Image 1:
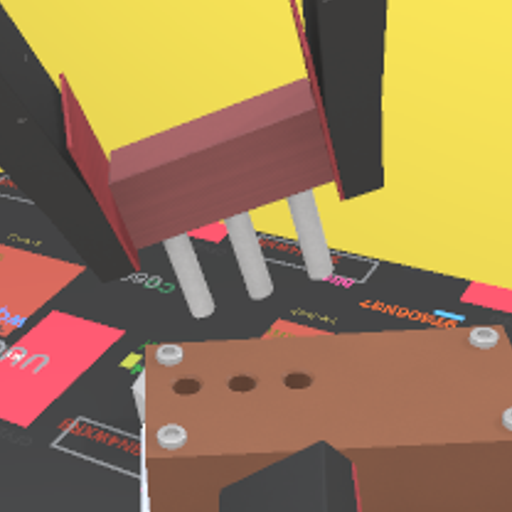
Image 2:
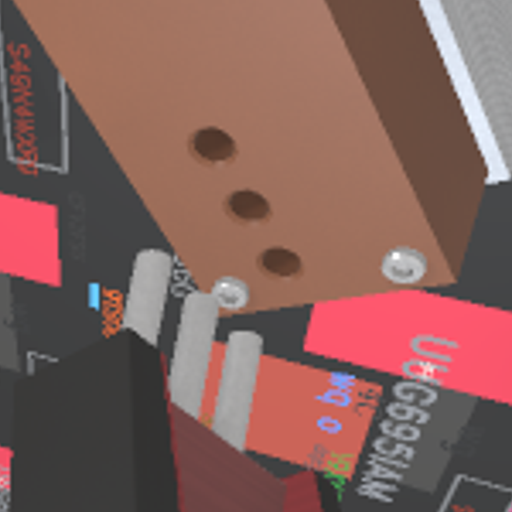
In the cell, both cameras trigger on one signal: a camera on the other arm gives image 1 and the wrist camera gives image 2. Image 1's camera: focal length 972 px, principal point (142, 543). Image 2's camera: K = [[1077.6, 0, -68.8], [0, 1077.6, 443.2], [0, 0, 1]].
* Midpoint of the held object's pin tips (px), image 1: (261, 291)
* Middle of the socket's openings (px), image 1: (242, 381)
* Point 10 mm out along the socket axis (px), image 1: (242, 342)
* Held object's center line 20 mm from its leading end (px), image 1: (231, 201)
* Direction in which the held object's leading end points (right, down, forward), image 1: [0.36, 0.65, 0.67]
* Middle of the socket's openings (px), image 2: (247, 208)
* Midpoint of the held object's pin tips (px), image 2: (202, 300)
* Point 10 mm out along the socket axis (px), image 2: (227, 254)
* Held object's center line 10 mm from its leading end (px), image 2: (189, 366)
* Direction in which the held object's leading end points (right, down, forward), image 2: [0.24, -0.93, 0.28]
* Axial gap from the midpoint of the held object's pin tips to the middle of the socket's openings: 23.3 mm
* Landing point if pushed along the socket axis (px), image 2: (252, 187)
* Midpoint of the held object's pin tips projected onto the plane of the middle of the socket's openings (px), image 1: (259, 387)

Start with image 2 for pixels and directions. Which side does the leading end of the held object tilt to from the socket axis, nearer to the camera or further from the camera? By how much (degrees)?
12.8 deg nearer

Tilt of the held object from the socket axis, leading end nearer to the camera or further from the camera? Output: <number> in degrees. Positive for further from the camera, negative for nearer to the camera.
-12.8

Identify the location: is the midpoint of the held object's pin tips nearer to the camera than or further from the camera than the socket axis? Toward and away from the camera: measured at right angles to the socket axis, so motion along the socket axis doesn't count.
Nearer

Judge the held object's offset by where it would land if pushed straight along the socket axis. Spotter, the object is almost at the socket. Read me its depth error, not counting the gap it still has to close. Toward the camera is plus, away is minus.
+4.3 mm

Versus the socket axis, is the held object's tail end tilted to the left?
No

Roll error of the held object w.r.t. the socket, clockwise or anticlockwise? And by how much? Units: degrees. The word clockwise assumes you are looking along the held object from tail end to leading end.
0.0 deg

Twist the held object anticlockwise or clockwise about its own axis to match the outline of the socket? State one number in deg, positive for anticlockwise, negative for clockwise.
0.0
